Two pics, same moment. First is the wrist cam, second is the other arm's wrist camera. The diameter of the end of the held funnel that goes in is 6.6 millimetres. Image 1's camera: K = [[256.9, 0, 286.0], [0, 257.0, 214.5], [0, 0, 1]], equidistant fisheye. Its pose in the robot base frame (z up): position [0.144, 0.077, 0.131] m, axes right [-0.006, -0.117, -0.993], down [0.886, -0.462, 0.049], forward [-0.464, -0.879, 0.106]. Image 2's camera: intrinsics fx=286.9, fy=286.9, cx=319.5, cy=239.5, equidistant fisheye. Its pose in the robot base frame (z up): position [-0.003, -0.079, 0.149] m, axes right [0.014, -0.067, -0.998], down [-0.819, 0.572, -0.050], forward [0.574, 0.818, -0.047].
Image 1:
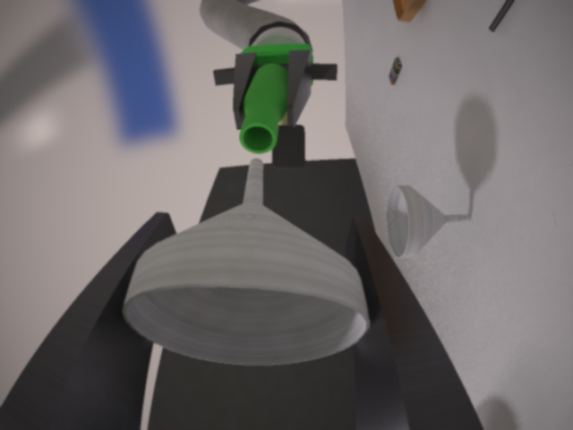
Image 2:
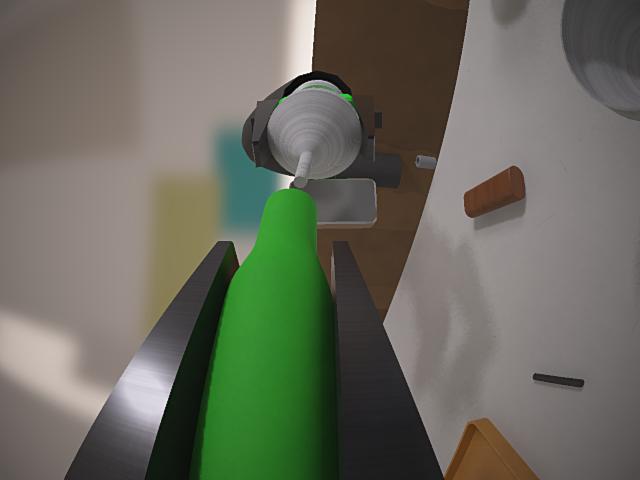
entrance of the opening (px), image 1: (257, 138)
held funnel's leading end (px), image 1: (256, 163)
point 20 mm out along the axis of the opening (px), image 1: (251, 165)
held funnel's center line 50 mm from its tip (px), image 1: (248, 273)
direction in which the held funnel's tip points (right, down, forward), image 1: [-0.04, -0.71, 0.70]
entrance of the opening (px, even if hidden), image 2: (291, 210)
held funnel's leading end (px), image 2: (300, 182)
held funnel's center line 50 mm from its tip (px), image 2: (312, 141)
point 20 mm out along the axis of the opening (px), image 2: (295, 180)
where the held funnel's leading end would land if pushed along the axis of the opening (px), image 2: (296, 211)
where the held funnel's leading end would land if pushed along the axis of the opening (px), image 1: (261, 137)

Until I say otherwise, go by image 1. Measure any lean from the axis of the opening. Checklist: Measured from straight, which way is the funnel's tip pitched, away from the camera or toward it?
The tip is pitched 4° away from the camera.

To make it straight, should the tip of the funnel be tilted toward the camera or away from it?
The tip should be tilted 4° toward the camera.

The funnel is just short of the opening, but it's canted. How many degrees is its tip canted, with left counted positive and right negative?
+3°

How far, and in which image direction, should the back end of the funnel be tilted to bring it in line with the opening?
3° to the left

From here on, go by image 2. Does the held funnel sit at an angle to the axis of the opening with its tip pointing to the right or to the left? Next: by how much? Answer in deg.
left, 5°

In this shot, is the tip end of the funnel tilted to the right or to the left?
It's tilted to the left.

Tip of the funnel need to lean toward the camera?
No
